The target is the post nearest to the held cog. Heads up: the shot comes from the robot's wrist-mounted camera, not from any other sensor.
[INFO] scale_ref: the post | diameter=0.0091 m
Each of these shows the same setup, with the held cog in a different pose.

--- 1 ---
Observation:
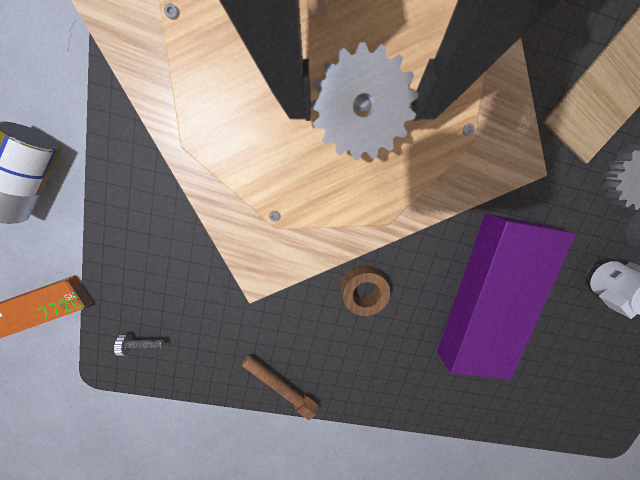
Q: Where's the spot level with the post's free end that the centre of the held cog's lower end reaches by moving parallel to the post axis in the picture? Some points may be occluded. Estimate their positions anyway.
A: (359, 106)
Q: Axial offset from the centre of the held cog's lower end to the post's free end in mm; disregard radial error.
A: Hard to tell from nearly end-on: about 0 to 6 mm. A side view would help.

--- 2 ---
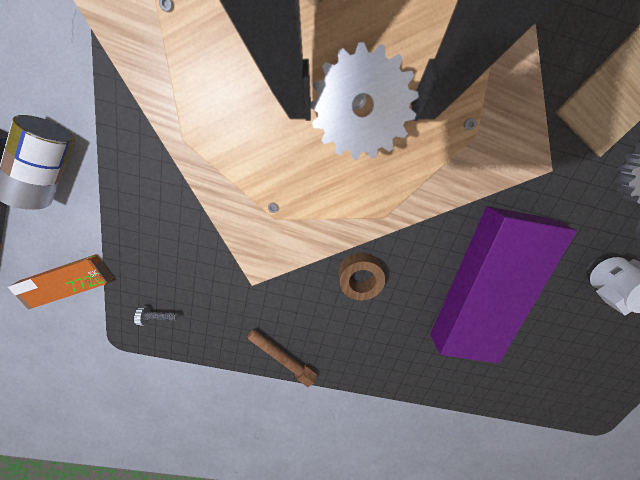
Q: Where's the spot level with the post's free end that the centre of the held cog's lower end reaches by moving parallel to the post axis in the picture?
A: (361, 105)
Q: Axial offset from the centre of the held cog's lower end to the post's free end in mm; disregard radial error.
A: Hard to tell from nearly end-on: about 0 to 5 mm. A side view would help.

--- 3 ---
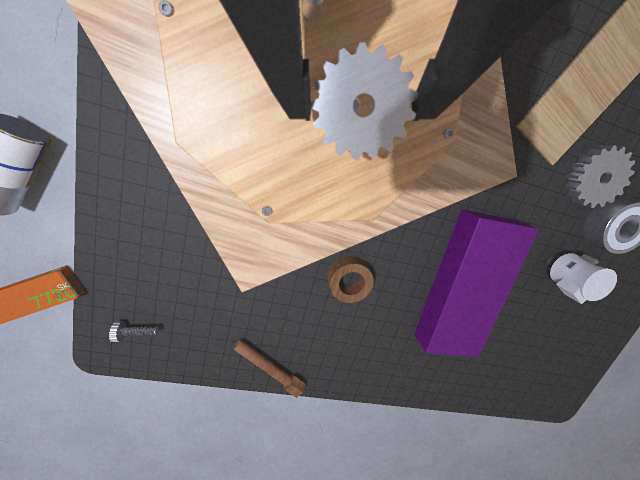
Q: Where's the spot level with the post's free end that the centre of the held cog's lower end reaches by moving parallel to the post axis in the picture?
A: (354, 107)
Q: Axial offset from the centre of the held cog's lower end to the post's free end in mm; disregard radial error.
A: Hard to tell from nearly end-on: about 0 to 15 mm. A side view would help.

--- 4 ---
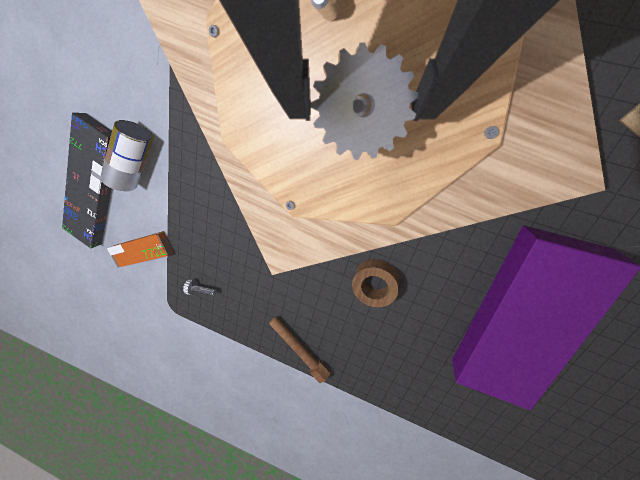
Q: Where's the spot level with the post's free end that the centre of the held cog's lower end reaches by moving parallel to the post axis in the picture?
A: (363, 106)
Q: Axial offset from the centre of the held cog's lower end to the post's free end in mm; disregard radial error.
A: Hard to tell from nearly end-on: about 0 to 9 mm. A side view would help.

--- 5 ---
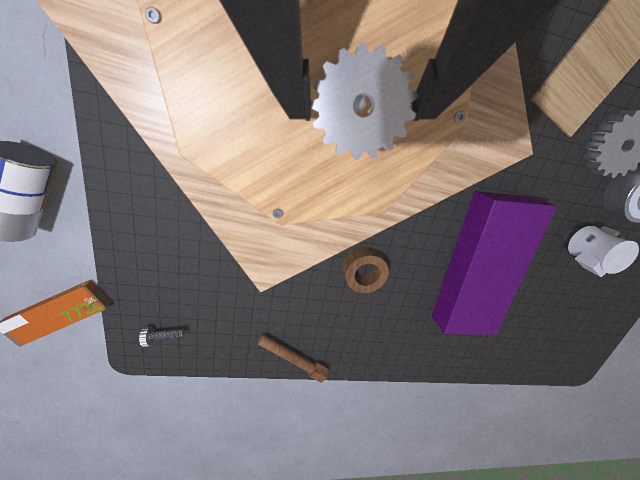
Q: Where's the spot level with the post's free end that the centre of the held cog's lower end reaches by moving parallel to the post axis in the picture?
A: (358, 105)
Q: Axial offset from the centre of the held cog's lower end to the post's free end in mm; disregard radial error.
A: Hard to tell from nearly end-on: about 0 to 8 mm. A side view would help.

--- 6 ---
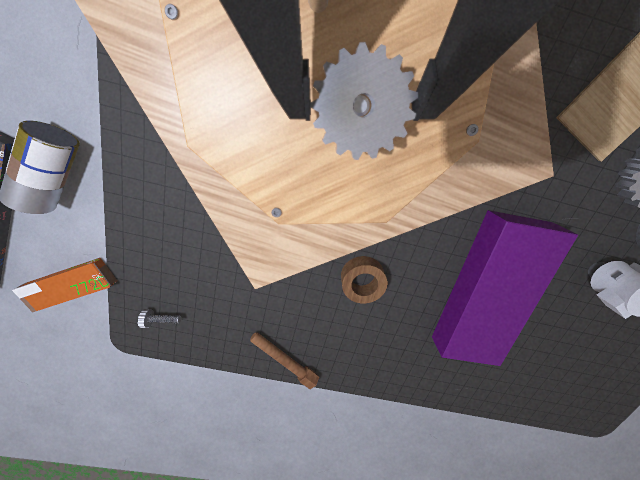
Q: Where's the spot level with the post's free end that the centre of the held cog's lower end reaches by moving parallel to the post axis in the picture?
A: (360, 105)
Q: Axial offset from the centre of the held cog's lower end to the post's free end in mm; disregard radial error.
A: Hard to tell from nearly end-on: about 0 to 5 mm. A side view would help.

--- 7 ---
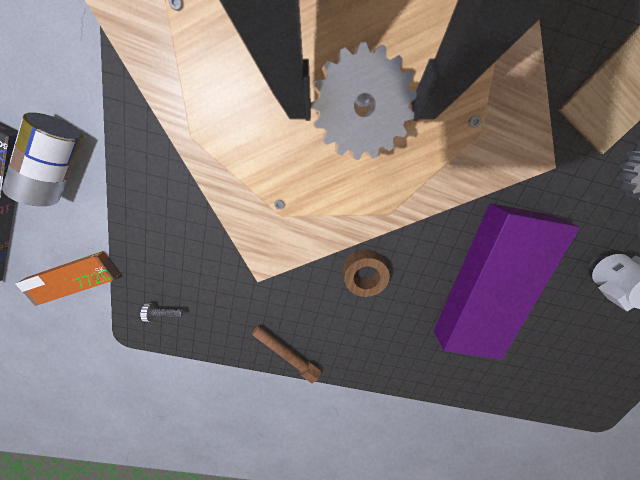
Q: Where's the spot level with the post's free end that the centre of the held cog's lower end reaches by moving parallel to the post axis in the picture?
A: (358, 106)
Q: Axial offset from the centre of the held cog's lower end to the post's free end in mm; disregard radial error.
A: Hard to tell from nearly end-on: about 0 to 7 mm. A side view would help.

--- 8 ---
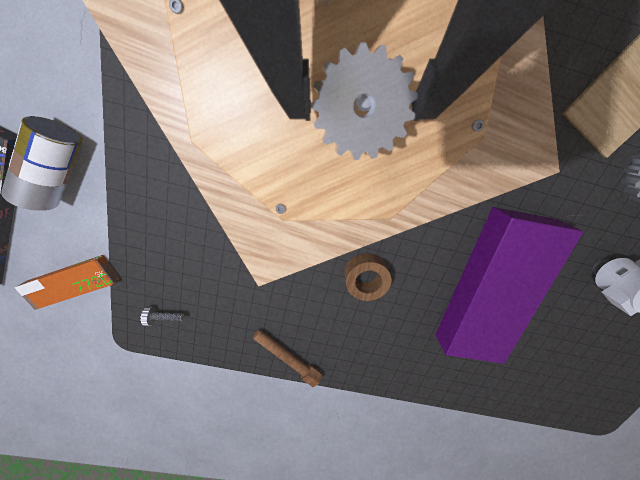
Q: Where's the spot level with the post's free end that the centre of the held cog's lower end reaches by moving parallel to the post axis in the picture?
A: (359, 105)
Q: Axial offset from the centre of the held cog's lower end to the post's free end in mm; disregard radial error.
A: Hard to tell from nearly end-on: about 0 to 5 mm. A side view would help.
